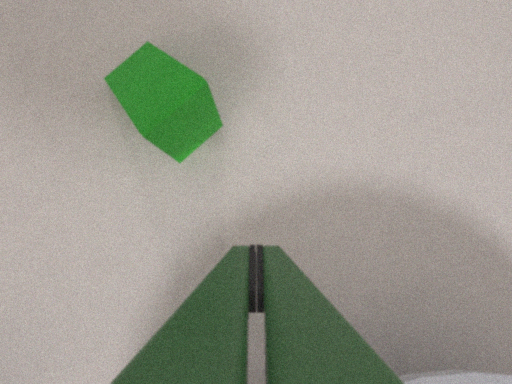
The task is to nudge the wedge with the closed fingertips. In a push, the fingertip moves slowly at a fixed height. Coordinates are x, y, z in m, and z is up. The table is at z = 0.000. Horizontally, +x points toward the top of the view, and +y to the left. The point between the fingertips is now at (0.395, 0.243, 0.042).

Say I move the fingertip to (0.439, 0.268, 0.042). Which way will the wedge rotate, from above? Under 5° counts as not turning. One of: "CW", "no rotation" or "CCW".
no rotation

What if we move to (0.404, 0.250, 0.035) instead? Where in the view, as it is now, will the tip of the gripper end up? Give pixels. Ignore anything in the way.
(232, 222)

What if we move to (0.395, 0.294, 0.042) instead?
(81, 253)

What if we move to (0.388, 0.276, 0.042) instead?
(143, 278)

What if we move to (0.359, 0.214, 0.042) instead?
(356, 378)

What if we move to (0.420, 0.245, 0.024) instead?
(249, 176)

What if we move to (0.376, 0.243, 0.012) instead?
(256, 296)
